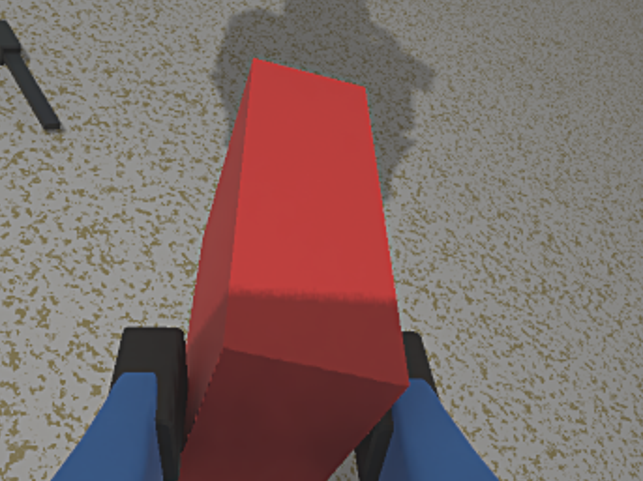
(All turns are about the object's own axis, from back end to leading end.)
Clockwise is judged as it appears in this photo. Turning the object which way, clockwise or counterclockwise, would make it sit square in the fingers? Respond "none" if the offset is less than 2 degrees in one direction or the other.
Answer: Counterclockwise
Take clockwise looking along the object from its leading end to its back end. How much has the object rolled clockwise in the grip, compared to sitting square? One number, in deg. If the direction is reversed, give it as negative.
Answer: -14
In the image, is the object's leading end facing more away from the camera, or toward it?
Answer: Away
